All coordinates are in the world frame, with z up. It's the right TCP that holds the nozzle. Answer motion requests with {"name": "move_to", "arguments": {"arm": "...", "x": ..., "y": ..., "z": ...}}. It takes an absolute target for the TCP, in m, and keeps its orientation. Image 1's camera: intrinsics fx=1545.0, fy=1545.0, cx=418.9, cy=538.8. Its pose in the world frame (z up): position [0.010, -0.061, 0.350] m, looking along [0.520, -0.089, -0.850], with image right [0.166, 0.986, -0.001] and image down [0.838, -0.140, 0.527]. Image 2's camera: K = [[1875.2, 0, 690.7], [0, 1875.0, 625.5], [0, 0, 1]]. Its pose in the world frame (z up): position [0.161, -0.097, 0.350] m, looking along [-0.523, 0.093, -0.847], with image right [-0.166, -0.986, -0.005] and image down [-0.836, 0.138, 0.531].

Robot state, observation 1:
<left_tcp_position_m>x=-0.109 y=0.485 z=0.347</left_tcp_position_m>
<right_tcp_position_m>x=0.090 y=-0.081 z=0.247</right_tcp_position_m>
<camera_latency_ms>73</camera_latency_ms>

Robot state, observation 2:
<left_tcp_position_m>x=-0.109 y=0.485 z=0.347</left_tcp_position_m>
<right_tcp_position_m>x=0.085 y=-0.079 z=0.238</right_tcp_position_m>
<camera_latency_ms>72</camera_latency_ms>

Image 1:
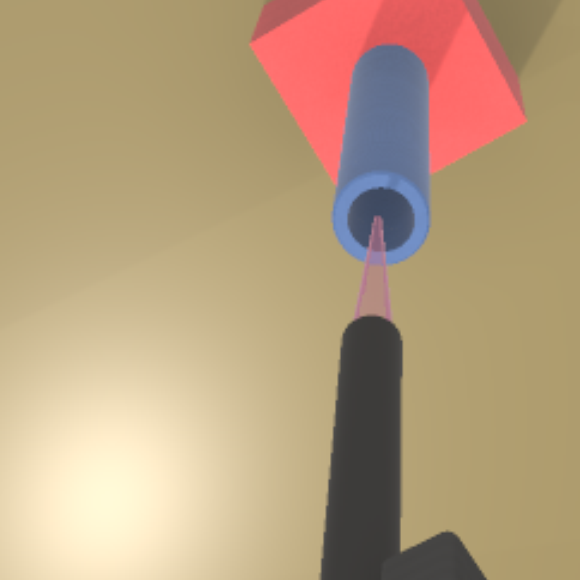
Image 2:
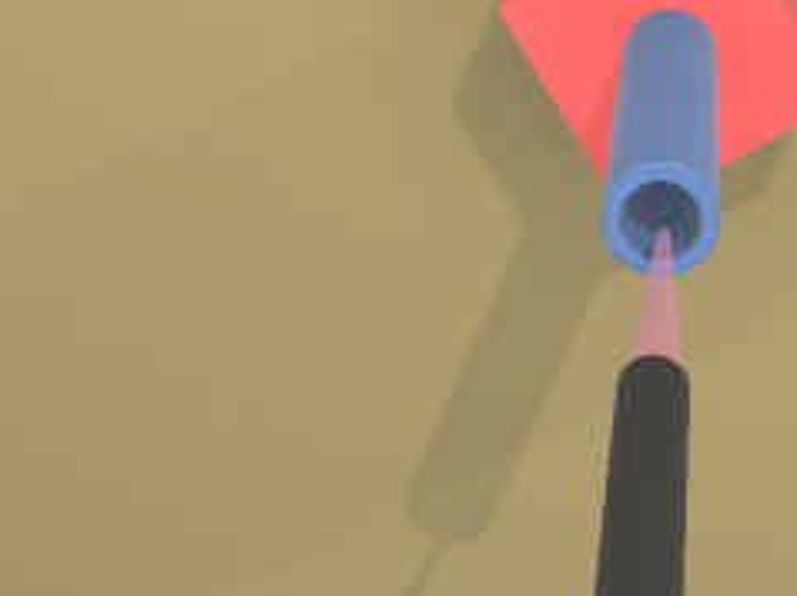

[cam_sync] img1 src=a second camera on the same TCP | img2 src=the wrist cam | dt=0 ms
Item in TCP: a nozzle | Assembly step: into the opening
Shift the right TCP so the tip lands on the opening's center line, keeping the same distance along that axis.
{"name": "move_to", "arguments": {"arm": "right", "x": 0.086, "y": -0.079, "z": 0.238}}
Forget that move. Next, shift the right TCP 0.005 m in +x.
{"name": "move_to", "arguments": {"arm": "right", "x": 0.090, "y": -0.079, "z": 0.238}}
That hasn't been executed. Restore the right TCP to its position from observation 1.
{"name": "move_to", "arguments": {"arm": "right", "x": 0.090, "y": -0.081, "z": 0.247}}
